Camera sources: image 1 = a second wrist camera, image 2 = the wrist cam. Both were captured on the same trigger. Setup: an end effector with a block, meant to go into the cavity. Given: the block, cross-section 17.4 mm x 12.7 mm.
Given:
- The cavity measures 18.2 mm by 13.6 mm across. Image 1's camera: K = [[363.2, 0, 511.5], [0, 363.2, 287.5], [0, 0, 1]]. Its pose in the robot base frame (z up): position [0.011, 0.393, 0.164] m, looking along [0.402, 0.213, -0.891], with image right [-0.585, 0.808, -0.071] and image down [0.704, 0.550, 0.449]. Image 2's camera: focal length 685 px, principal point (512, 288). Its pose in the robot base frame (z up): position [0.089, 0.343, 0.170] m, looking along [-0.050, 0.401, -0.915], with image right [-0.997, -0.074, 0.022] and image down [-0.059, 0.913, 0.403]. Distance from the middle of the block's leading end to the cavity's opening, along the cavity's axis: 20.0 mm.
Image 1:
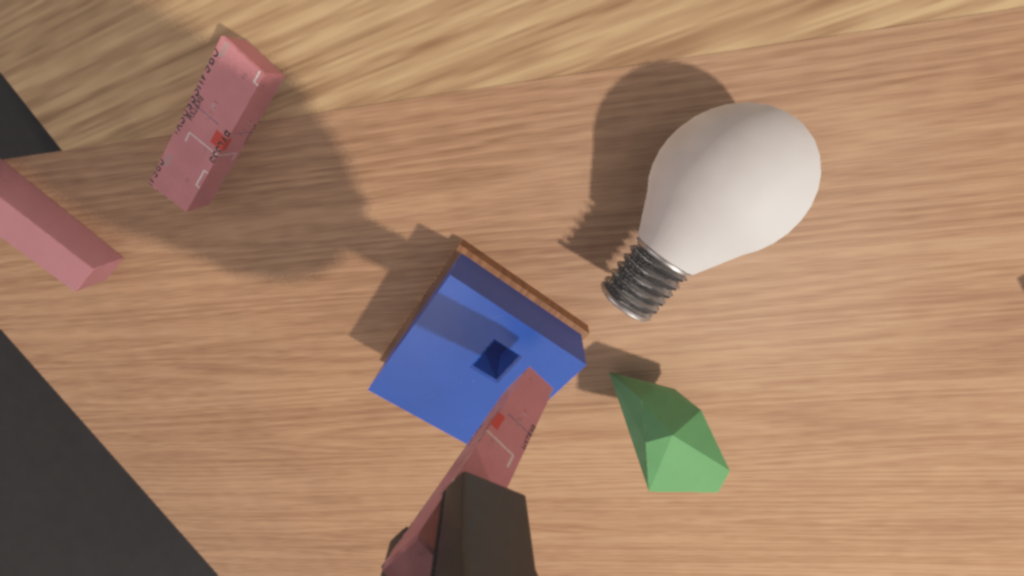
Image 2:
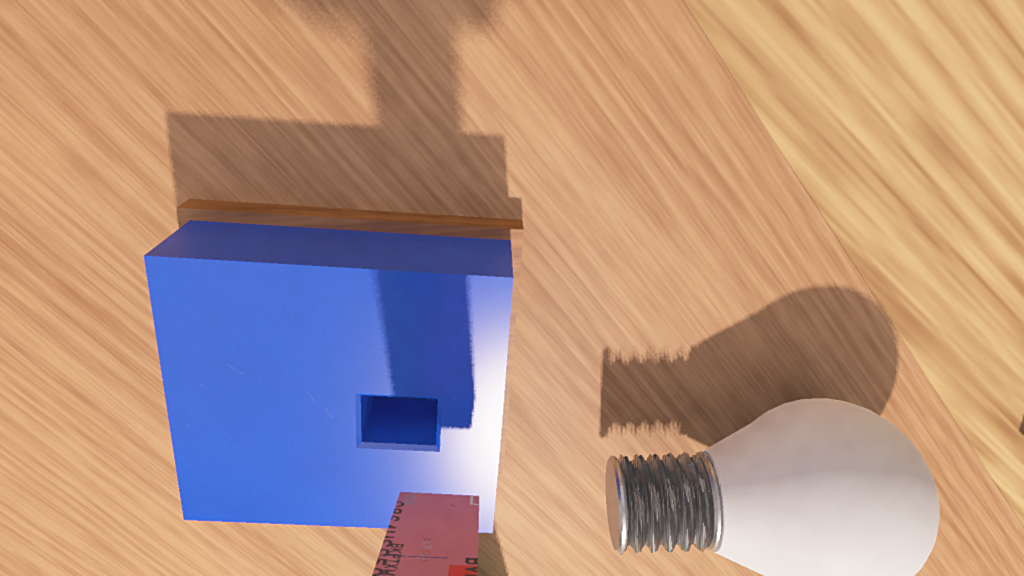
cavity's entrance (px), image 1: (495, 362)
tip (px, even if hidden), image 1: (528, 389)
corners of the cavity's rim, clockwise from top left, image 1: (494, 341), (519, 357), (496, 381), (472, 366)
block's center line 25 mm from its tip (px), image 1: (506, 426)
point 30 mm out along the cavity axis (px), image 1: (486, 411)
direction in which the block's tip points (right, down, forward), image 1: [0.34, -0.25, 0.91]
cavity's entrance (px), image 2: (398, 423)
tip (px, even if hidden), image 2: (438, 520)
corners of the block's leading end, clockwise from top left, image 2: (403, 493), (476, 497), (473, 547), (400, 543)
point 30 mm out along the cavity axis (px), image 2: (379, 511)
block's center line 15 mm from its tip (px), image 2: (433, 552)
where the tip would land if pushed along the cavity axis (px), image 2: (444, 462)
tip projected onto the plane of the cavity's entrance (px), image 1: (529, 358)
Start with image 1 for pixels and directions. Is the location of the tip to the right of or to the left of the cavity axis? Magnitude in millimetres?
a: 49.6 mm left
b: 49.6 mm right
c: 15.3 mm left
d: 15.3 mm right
d
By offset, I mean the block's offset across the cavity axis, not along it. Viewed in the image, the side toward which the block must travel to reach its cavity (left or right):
Left
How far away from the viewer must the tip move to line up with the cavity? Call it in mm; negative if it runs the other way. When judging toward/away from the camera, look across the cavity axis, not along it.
+4.1
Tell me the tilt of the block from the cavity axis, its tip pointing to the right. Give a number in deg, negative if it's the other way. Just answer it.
+17
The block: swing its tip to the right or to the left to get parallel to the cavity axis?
left
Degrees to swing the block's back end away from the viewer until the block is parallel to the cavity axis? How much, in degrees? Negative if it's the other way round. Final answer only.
+10
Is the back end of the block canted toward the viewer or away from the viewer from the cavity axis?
toward
